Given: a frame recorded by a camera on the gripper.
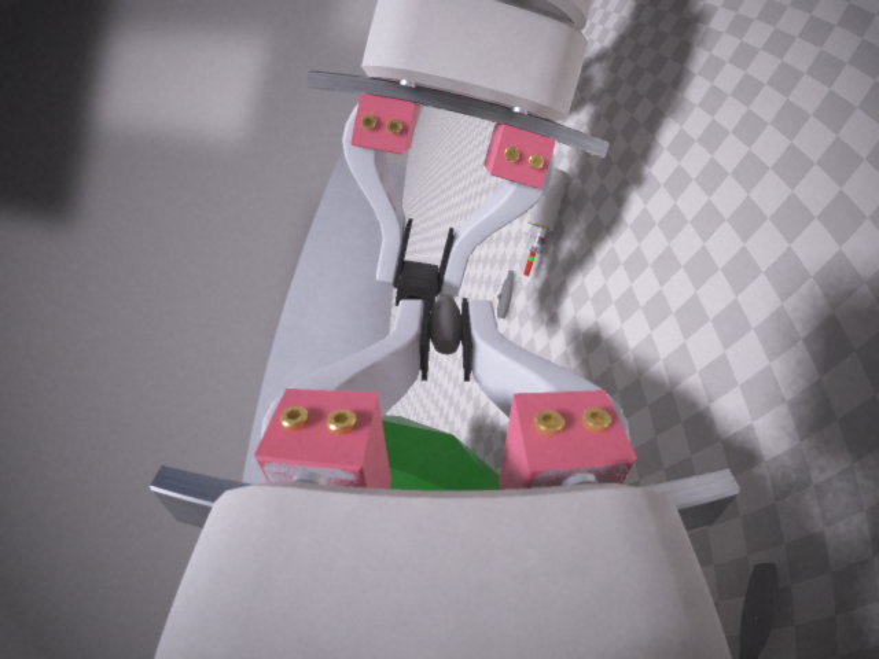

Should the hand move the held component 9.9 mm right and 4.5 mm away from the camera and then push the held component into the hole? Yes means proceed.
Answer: No. That move goes the wrong way. Move the held component 9.9 mm left and 4.5 mm away from the camera. Then slide it straight in.
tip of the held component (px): (446, 295)
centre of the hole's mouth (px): (415, 298)
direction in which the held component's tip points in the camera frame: [0.01, -0.49, 0.87]
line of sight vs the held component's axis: 26.1°
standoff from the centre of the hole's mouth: 4.8 mm
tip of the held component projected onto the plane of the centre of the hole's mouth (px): (446, 288)
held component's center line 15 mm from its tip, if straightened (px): (446, 318)
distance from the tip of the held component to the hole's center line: 10.9 mm
